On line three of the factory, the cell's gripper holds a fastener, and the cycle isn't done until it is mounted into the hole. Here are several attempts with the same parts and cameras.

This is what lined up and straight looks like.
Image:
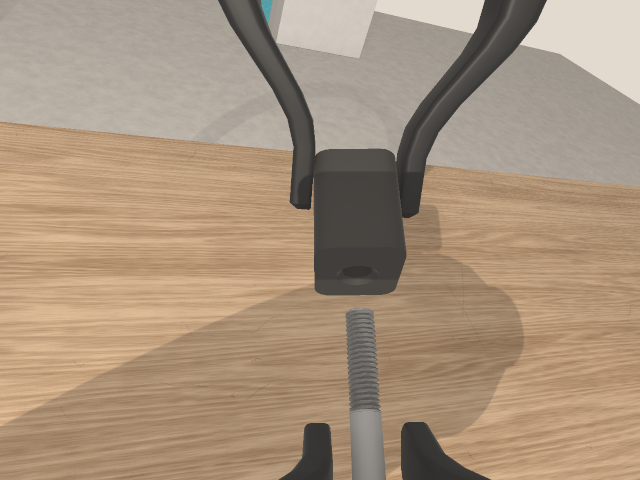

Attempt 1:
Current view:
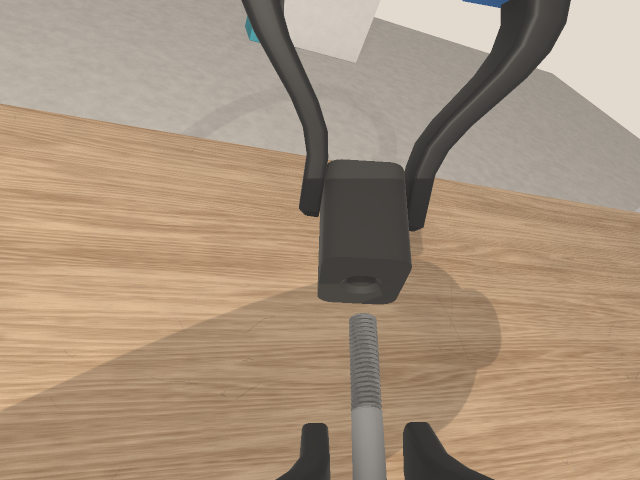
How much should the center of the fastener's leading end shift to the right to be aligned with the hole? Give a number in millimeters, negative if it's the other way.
-0.3
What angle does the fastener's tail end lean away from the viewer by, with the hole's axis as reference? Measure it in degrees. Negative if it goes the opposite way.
-9
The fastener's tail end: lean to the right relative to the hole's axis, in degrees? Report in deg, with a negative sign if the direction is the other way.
1
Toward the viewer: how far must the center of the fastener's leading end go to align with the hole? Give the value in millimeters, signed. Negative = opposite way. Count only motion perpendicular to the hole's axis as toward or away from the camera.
1.4
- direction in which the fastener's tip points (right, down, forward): [0.02, -0.77, 0.63]
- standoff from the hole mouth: 10.1 mm

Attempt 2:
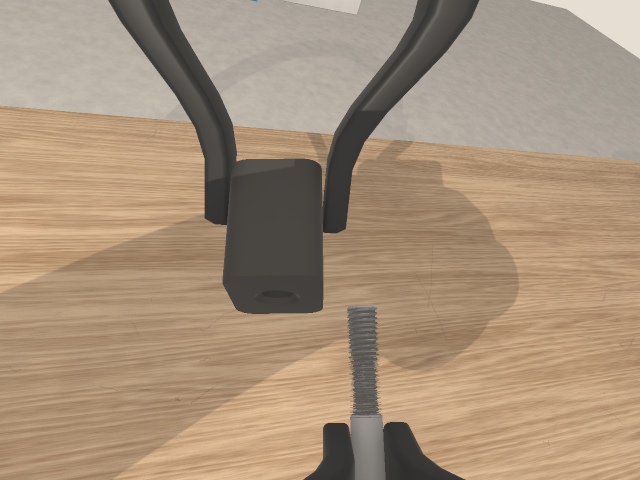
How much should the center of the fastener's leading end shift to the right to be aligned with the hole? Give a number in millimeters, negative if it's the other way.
-22.1
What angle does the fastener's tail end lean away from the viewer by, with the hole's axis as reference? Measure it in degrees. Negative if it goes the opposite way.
8
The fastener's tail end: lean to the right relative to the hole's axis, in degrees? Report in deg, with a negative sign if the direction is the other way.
0
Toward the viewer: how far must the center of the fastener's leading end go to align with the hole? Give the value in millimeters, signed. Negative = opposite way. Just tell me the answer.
-2.0
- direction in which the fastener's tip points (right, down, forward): [-0.01, -0.95, 0.30]
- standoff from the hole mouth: 3.4 mm

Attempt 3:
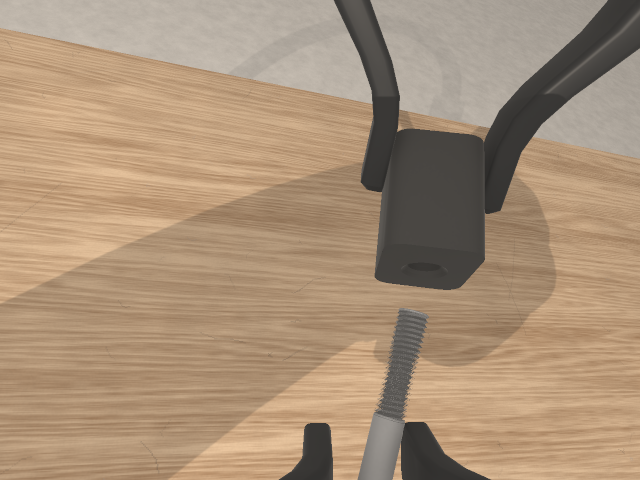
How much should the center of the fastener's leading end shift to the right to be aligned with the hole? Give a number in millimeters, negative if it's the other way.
2.1
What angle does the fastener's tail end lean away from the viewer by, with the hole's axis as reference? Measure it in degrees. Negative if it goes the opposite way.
7
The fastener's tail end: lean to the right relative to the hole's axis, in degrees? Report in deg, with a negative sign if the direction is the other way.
-10
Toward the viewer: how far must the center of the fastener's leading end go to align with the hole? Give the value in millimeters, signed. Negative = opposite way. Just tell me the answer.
-1.9
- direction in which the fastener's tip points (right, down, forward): [0.27, -0.93, 0.24]
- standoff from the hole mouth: 11.9 mm
